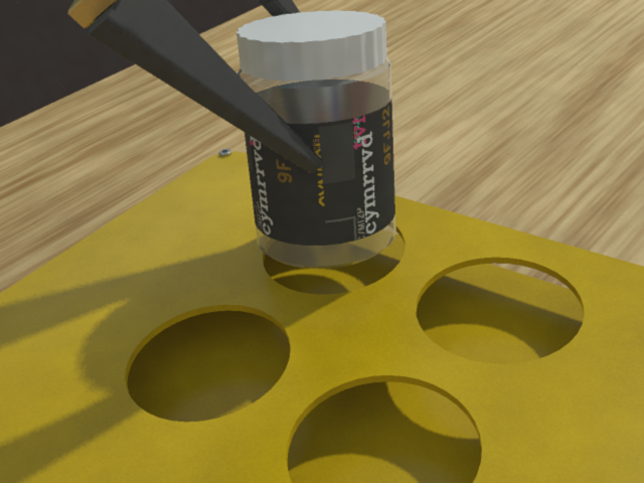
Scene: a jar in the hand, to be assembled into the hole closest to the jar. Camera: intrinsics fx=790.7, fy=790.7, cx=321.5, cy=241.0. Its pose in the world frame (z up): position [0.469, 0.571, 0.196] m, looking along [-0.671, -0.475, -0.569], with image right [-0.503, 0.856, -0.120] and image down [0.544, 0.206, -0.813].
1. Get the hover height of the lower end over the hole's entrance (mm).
5.3 mm
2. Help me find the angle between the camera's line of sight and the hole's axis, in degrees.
55°
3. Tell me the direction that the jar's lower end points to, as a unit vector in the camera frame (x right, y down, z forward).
[0.07, 0.89, 0.44]
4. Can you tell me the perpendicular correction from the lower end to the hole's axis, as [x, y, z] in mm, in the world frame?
[-0.9, 1.7, 0.0]
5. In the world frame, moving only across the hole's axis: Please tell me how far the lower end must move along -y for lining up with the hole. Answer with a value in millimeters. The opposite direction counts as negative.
-1.7
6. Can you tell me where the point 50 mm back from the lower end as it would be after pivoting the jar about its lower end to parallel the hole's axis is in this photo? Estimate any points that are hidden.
(309, 117)
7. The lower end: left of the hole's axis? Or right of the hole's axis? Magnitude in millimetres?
Left, 1.9 mm
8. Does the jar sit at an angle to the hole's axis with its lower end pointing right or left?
Left
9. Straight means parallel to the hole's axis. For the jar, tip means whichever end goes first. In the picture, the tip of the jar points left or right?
left
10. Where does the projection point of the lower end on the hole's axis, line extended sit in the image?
(331, 237)
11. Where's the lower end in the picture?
(326, 237)
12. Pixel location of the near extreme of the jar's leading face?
(331, 267)
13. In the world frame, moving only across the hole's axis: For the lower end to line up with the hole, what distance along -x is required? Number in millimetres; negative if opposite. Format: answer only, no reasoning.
0.9
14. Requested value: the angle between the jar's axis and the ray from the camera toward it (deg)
64°
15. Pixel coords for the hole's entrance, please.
(333, 248)
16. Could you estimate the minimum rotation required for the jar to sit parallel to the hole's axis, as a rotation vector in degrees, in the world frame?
[-2, 9, 0]
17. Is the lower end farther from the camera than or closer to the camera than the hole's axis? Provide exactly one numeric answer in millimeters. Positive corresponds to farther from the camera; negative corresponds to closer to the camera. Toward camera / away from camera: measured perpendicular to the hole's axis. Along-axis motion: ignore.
0.3
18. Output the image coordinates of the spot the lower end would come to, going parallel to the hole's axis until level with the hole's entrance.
(328, 249)
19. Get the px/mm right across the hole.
2.6
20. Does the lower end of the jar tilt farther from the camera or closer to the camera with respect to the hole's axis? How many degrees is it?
Closer, 8°
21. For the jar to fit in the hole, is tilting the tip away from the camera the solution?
Yes
